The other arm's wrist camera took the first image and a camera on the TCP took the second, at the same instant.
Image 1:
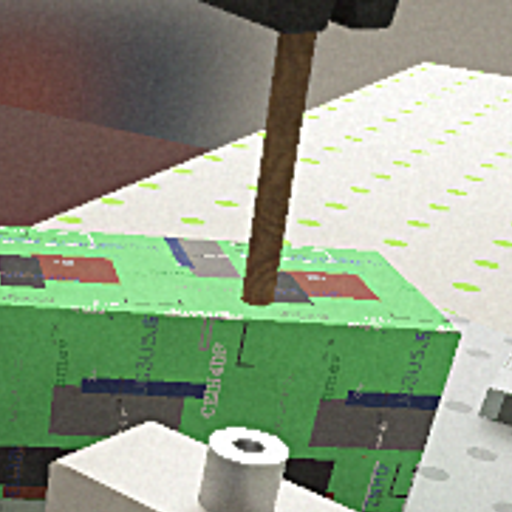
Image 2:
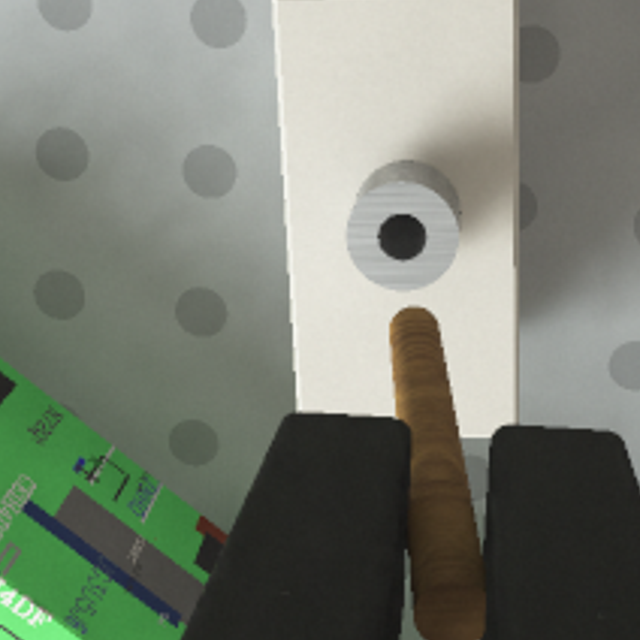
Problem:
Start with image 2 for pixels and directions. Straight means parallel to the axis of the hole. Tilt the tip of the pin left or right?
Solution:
Right
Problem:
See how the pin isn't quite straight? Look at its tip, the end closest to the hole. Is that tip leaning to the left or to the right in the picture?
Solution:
Left
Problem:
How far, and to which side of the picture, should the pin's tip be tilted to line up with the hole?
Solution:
5.6° to the right
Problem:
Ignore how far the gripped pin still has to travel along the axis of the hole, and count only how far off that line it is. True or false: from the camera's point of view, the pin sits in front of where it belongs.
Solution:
False
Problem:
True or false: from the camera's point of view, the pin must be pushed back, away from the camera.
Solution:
False
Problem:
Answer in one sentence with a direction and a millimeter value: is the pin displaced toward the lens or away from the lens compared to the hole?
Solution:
It is displaced 2.3 mm away from the lens.
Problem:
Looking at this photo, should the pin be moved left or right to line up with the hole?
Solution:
It should be moved left.
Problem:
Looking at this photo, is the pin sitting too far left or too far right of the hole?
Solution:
It's sitting too far right.
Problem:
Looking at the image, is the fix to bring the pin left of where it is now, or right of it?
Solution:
The fix is to bring it left.
